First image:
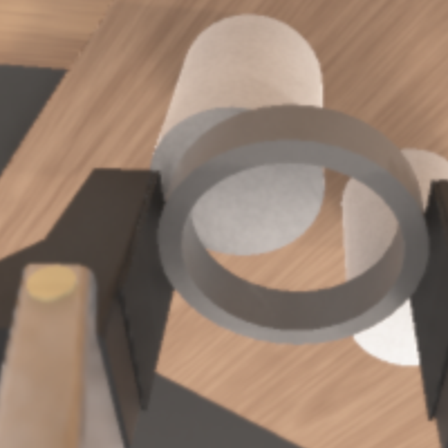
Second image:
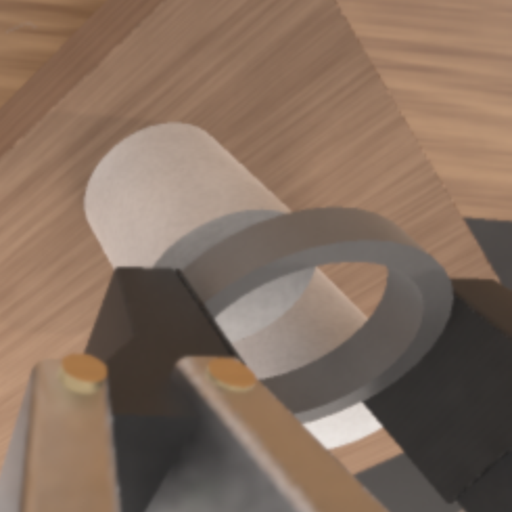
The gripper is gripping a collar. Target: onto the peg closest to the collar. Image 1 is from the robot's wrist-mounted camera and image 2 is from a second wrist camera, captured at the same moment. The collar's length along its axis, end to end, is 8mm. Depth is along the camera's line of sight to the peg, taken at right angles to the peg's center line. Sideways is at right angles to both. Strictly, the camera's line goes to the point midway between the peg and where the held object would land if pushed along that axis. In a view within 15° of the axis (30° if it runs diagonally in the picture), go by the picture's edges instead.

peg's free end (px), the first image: [237, 187]
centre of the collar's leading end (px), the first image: [294, 217]
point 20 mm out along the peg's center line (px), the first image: [222, 287]
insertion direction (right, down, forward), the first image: [0.02, -0.67, 0.74]
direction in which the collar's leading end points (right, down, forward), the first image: [0.04, -0.70, 0.71]
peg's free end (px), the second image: [225, 284]
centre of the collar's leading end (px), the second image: [271, 312]
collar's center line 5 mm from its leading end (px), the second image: [287, 335]
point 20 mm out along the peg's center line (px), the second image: [297, 378]
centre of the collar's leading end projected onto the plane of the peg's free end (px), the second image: [267, 307]
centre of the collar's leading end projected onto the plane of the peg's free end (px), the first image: [294, 212]
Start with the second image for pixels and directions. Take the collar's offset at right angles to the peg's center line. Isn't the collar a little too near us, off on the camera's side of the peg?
No
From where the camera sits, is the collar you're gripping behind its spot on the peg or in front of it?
Behind
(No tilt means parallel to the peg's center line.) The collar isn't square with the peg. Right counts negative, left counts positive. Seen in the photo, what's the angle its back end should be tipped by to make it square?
-3°
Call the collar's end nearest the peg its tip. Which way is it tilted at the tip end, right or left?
right
